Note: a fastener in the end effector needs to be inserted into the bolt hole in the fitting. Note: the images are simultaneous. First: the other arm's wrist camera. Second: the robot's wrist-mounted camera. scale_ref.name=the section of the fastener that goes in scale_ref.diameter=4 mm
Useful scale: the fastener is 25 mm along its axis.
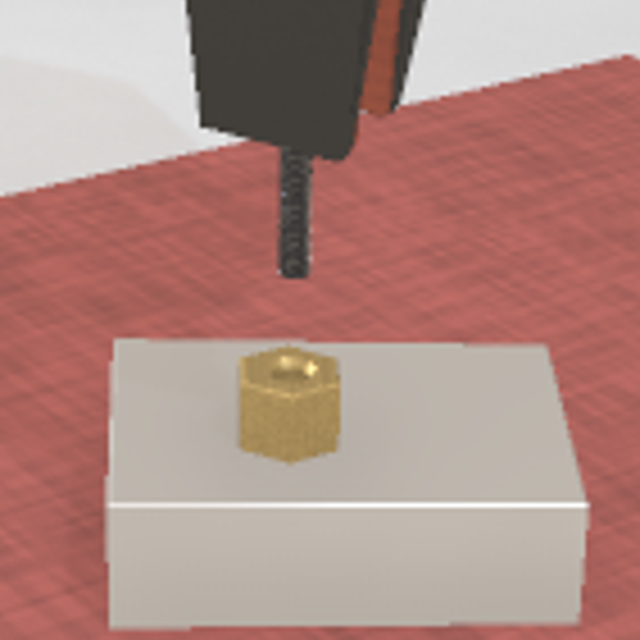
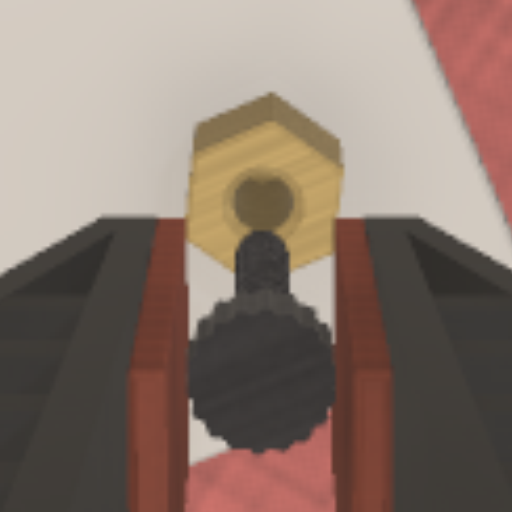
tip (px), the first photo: (293, 273)
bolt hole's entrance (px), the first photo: (289, 369)
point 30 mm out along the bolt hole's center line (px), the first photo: (293, 138)
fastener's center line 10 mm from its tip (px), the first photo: (295, 195)
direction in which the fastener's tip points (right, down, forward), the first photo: [-0.11, 0.85, 0.52]
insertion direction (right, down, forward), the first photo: [-0.11, 0.85, 0.52]
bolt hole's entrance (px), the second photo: (263, 205)
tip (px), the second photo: (262, 254)
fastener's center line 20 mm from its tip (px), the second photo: (262, 353)
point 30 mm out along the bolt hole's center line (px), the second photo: (263, 342)
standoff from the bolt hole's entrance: 13 mm
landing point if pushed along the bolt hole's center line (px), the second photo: (262, 202)
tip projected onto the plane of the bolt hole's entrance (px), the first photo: (292, 369)
